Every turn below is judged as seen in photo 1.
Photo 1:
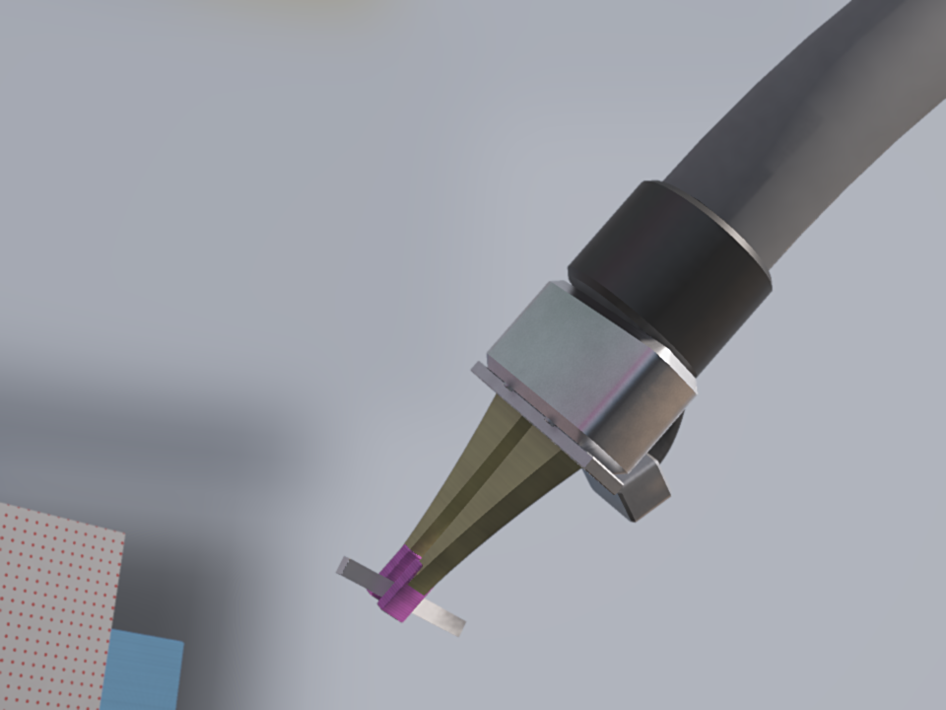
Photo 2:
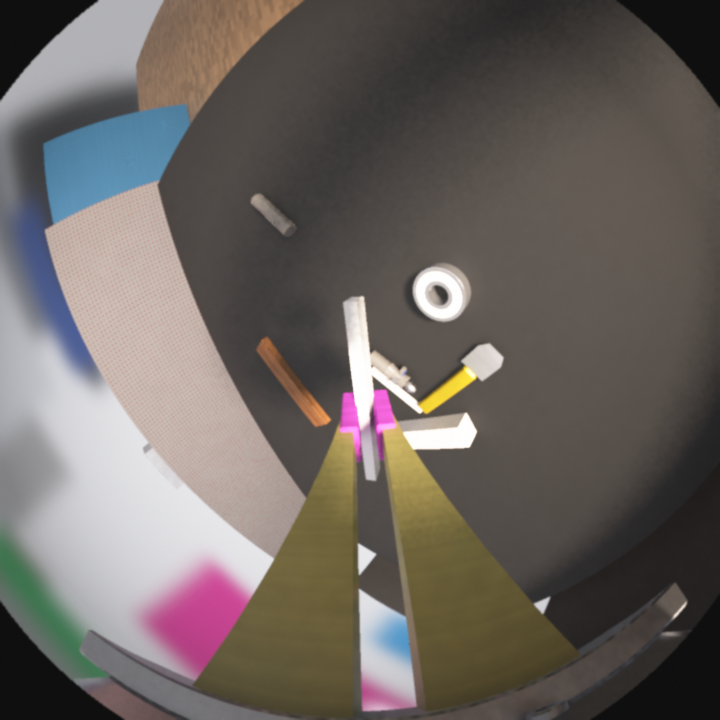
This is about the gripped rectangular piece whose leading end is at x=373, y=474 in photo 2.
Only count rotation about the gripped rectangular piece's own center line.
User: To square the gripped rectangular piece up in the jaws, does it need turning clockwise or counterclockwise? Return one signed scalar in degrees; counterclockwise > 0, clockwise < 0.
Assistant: -18
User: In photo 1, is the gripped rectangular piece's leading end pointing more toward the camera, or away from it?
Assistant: toward
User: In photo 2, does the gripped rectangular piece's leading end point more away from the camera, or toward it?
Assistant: away
